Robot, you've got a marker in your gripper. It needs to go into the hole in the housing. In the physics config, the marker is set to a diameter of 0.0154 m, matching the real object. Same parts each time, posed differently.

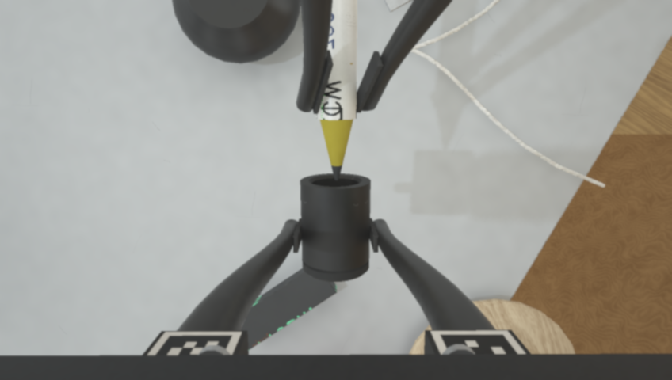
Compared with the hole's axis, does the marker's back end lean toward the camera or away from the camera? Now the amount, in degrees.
0°
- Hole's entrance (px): (335, 180)
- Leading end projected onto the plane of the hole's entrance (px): (336, 180)
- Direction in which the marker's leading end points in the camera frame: [0.00, 0.97, 0.23]

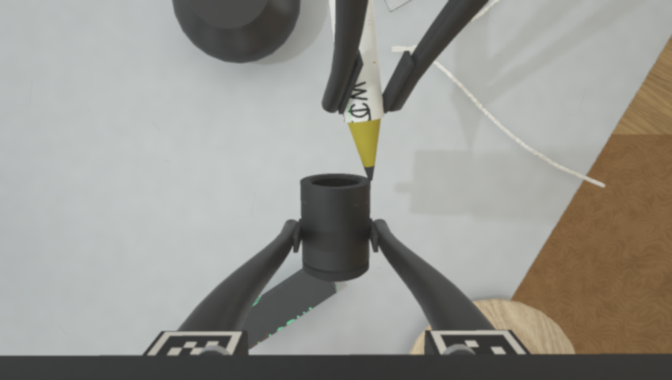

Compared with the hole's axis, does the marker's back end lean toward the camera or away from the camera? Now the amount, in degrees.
Toward, 2°
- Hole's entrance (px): (335, 180)
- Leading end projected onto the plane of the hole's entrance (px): (370, 181)
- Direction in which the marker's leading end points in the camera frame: [0.13, 0.96, 0.26]

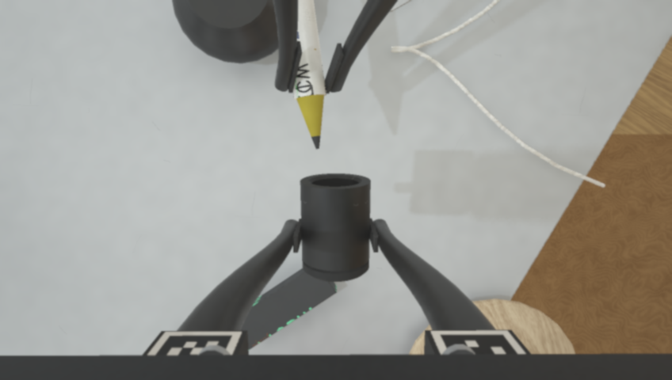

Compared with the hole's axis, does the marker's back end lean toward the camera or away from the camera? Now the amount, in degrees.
Away, 7°
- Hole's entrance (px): (335, 180)
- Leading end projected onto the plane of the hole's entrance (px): (317, 166)
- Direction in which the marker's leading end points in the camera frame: [0.14, 0.98, 0.11]

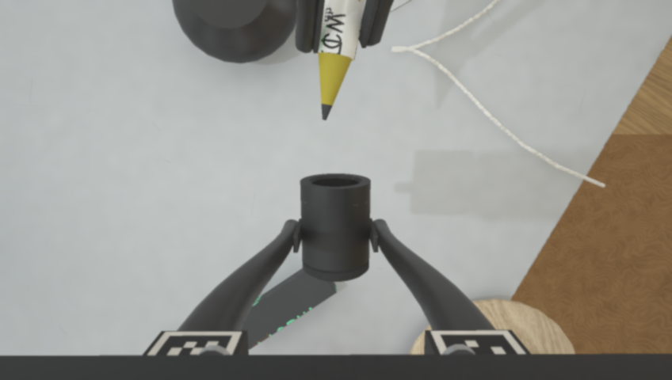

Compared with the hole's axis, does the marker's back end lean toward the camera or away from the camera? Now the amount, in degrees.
Away, 3°
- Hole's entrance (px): (335, 180)
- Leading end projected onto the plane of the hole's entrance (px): (324, 179)
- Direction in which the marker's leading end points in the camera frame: [-0.17, 0.97, 0.17]
